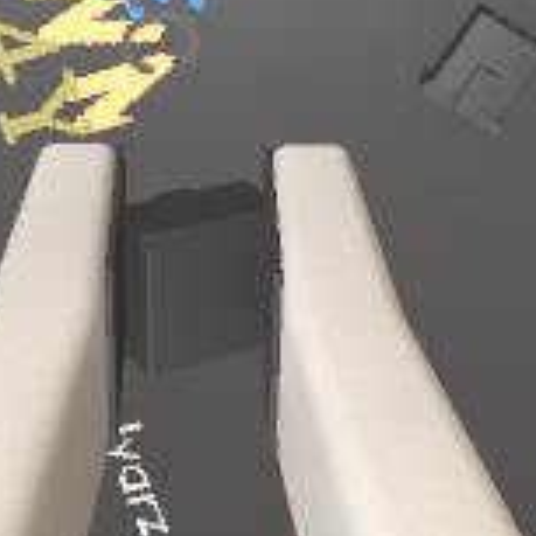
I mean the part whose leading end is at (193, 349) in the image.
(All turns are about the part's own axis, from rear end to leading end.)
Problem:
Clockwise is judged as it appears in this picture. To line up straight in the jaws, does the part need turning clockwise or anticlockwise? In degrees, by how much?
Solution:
Clockwise, 29°

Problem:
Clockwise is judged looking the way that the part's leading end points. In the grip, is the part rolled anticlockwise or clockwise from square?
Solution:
Anticlockwise

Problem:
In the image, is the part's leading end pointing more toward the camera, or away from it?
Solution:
Away

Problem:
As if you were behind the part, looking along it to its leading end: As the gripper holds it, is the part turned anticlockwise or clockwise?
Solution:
Anticlockwise

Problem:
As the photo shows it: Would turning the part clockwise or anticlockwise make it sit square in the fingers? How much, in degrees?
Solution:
Clockwise, 29°
